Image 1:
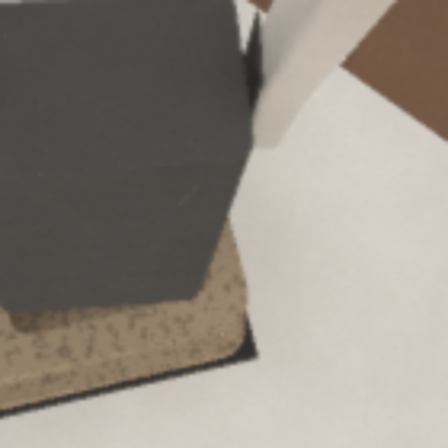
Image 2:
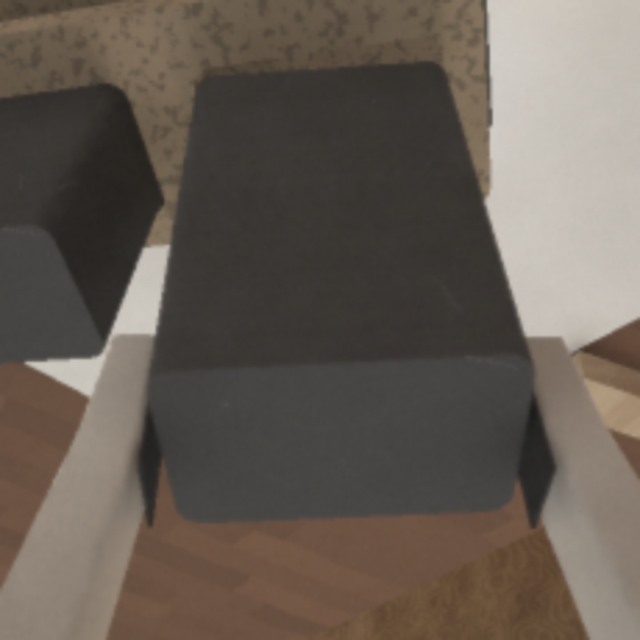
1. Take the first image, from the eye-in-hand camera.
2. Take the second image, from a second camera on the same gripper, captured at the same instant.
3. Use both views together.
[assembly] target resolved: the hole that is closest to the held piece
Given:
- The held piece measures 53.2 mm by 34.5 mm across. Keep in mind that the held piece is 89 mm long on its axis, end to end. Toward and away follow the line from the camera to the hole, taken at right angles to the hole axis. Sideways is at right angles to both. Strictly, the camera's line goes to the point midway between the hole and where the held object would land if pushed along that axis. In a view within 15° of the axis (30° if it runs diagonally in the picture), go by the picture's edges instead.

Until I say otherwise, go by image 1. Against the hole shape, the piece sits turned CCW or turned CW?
CW
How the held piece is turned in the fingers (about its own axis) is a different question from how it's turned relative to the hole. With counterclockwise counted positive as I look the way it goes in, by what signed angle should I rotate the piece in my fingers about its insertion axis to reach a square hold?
-4°
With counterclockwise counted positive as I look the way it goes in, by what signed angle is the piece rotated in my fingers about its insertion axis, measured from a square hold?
4°
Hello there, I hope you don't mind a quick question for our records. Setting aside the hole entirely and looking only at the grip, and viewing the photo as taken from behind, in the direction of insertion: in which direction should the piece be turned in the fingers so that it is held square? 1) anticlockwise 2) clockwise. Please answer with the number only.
2
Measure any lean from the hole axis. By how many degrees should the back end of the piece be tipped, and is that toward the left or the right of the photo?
7°, toward the left.
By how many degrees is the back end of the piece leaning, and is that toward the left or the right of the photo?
7°, toward the right.
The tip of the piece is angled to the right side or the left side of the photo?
It is angled to the left side.
